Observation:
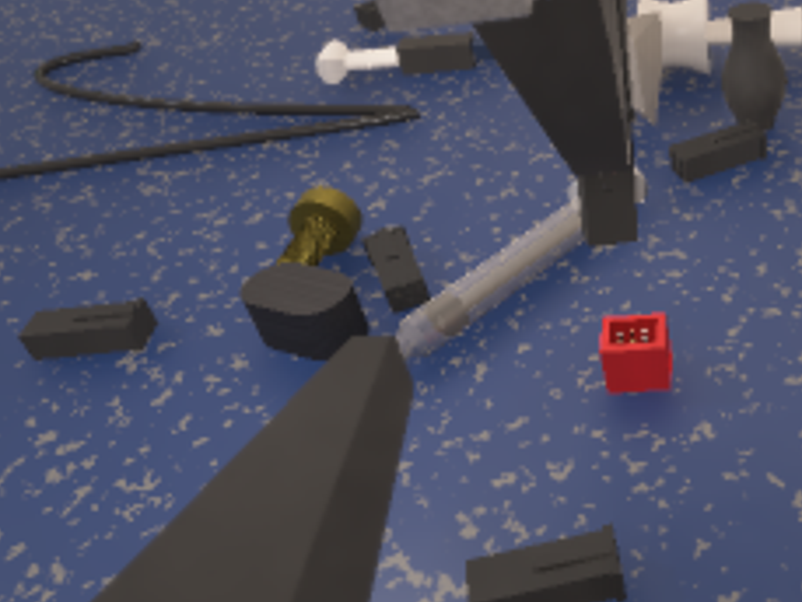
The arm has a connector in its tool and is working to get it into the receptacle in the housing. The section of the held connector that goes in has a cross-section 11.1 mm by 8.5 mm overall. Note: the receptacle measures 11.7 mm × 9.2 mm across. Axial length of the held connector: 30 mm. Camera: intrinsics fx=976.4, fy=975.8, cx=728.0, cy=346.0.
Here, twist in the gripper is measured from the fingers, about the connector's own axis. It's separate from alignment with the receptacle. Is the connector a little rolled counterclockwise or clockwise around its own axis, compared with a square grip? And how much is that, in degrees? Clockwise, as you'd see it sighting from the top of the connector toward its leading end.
Can't tell exactly from this view: somewhere between 6° clockwise and 23° counterclockwise. A closer look or another angle would help.
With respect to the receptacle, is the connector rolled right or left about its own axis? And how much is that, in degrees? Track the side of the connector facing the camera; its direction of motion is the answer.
Hard to tell from this view: probably between 7° left and 22° right. A closer look or another angle would help.
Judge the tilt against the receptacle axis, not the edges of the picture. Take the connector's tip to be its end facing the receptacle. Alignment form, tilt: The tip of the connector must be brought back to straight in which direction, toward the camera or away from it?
The tip must be brought back 8° away from the camera.
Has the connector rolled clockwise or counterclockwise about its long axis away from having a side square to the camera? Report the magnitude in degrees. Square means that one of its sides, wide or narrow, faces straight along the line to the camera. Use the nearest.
Unclear from this view: probably between 6° counterclockwise and 35° counterclockwise. A closer look or another angle would help.
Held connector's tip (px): (609, 237)
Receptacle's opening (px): (633, 331)
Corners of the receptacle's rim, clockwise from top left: (610, 321), (657, 317), (656, 341), (608, 345)
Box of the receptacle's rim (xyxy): [608, 317, 657, 345]
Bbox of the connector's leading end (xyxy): [581, 226, 638, 248]
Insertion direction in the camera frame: [0.07, 0.75, 0.65]
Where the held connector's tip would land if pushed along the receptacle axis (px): (626, 331)
